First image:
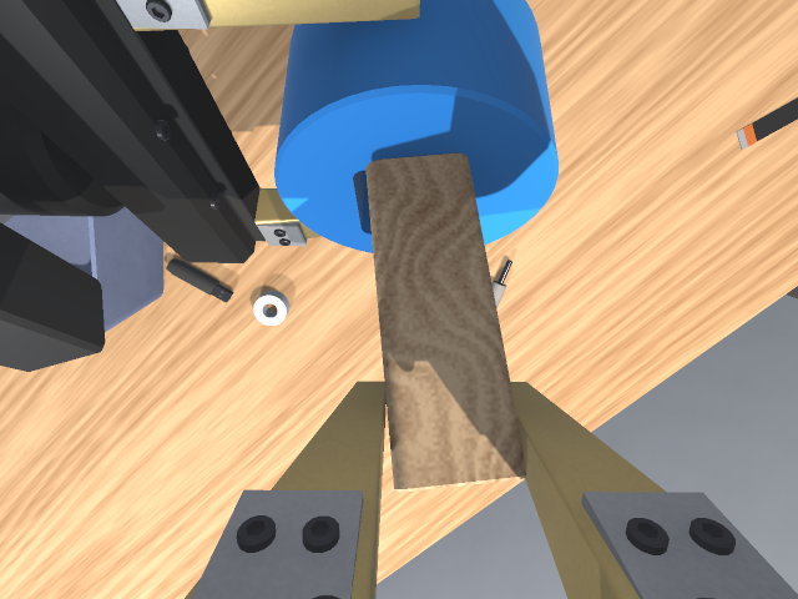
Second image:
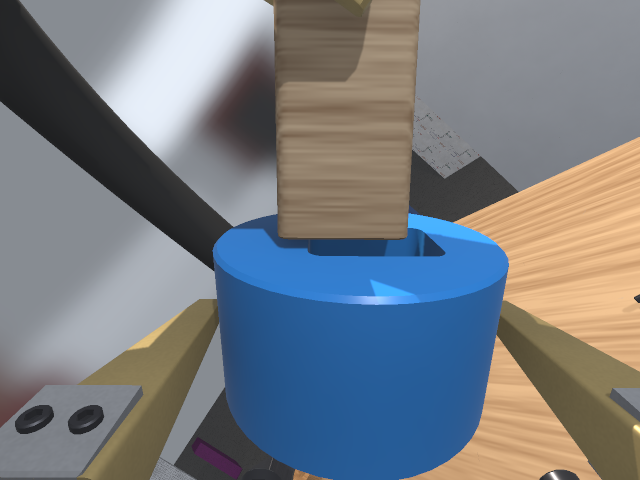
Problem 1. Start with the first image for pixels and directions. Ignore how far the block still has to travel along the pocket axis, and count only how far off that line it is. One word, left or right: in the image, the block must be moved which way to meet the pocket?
left

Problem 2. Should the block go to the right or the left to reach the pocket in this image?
The left

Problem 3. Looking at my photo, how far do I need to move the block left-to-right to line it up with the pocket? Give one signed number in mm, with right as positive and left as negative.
-3.8 mm

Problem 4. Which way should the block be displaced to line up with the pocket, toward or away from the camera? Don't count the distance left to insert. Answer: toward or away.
away

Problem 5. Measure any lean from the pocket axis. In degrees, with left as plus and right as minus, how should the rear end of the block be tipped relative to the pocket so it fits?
+6°
